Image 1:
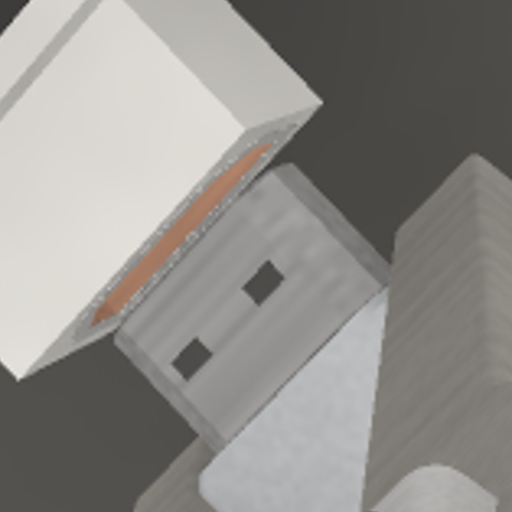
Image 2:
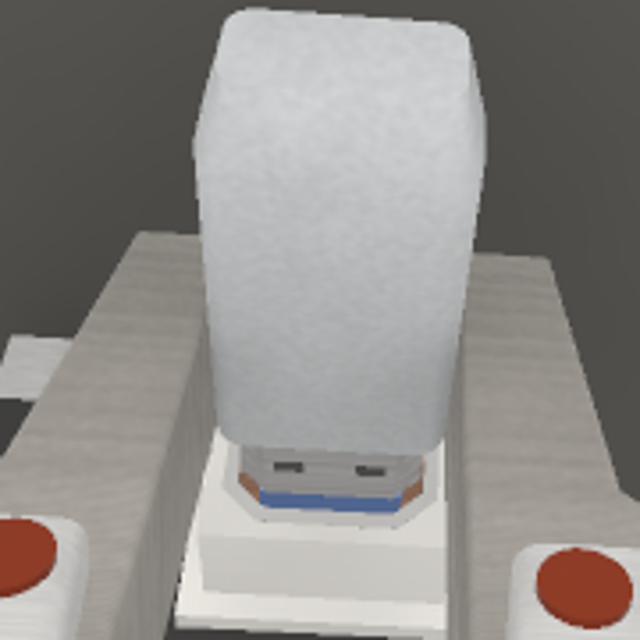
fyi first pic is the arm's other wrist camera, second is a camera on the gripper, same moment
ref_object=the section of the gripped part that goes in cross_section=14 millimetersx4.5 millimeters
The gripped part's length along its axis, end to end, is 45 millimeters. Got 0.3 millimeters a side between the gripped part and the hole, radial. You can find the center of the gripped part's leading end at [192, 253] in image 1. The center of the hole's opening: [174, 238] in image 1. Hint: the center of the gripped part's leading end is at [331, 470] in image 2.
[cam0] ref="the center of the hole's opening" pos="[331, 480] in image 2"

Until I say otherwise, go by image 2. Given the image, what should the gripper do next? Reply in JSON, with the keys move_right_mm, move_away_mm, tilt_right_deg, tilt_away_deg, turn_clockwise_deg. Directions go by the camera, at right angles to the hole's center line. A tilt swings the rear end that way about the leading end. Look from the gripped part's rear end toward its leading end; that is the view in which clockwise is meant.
{"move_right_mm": 0.0, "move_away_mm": -0.2, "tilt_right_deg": 0, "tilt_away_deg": 0, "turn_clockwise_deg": 0}
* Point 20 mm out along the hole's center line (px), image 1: [427, 508]
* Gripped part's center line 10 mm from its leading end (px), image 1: [317, 387]
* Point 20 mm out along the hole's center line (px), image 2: [336, 335]
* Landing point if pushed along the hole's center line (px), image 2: [331, 478]
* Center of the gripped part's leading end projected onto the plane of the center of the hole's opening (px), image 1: [176, 237]

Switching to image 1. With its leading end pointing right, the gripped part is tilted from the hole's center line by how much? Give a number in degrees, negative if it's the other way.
0

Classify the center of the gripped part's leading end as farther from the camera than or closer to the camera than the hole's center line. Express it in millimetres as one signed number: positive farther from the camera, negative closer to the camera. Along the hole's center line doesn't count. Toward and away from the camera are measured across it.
0.2
